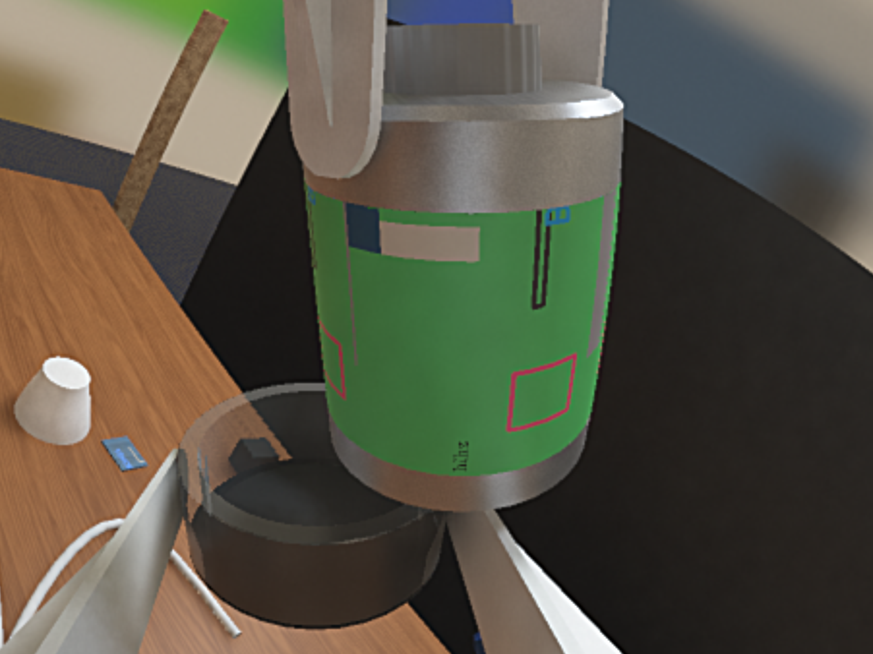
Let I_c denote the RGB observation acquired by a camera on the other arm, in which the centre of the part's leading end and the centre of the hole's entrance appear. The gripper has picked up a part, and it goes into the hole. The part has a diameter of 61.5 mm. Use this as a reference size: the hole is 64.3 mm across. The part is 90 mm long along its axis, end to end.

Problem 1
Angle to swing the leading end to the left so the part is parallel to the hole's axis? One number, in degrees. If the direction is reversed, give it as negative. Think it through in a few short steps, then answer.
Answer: Leading end at [458, 426]
50 mm back along its center line: [462, 227]
If it were straight, that would be at [483, 221]
The difference has a component of 23.0 px to the left
At about 4.78 px/mm, that's 23.0 / 4.78 = 4.8 mm
Its back end leans asin(4.8 / 50) = 6° that way, so its leading end points to the right
=> +6

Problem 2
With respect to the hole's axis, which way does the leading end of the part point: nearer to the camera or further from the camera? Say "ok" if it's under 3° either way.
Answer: further

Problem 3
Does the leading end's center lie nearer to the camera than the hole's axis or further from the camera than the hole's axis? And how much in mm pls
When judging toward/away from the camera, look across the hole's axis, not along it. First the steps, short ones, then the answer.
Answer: Leading end at [458, 426], hole at [315, 447]
Gap along the axis ≈ 16.9 mm
Pushed straight in, it lands at [449, 481]
Its miss has a component of 23.4 px nearer to the camera
Scale that way ≈ 2.21 px/mm
Offset = 23.4 / 2.21 = 10.6 mm
=> 10.6 mm nearer

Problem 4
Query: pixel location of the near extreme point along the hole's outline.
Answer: [296, 525]

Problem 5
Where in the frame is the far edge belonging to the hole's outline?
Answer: [330, 391]

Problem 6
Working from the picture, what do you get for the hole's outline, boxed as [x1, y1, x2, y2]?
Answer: [197, 391, 433, 525]

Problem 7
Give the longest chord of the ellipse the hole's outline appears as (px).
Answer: 236

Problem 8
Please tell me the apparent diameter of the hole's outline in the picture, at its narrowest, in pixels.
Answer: 134

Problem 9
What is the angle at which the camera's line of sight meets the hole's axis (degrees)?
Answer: 55

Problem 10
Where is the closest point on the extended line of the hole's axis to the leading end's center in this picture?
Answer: [316, 394]
